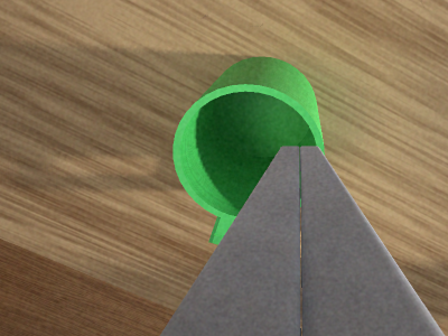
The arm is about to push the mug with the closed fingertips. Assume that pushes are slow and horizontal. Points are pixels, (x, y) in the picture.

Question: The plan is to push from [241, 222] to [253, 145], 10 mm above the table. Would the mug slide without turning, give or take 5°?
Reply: Yes.
